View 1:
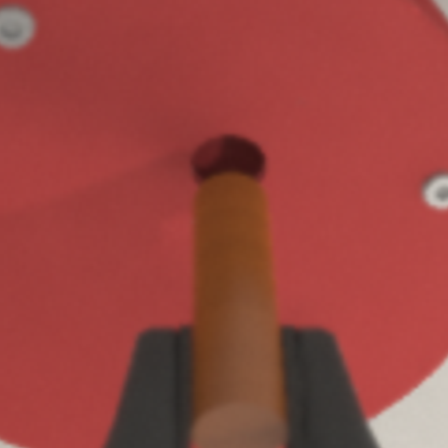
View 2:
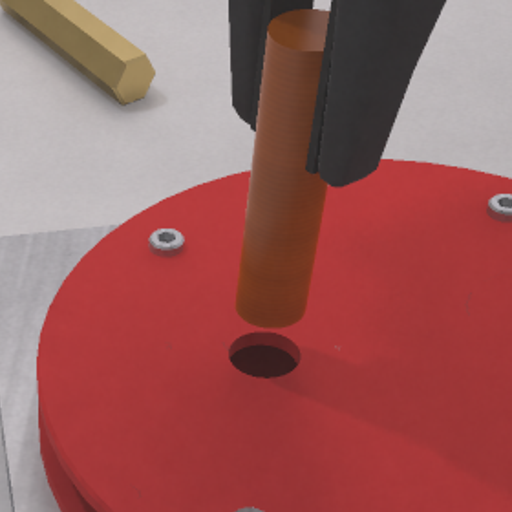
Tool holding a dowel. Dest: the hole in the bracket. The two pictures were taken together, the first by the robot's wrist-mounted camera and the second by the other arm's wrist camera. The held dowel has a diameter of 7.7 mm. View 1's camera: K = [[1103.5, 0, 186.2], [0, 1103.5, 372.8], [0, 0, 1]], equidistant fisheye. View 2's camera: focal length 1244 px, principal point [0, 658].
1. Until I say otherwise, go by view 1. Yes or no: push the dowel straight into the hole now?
Yes. It's lined up and straight, so slide it straight in.
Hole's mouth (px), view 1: [228, 166]
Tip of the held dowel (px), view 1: [230, 204]
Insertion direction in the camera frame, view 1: [0.00, -0.73, 0.69]
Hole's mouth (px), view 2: [264, 354]
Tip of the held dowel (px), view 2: [270, 306]
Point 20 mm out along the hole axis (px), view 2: [287, 196]
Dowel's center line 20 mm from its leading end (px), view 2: [295, 134]
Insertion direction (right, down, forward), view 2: [0.05, 0.60, 0.80]
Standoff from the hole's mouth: 6.7 mm
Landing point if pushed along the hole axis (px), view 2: [263, 354]
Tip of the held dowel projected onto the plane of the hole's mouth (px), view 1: [228, 165]
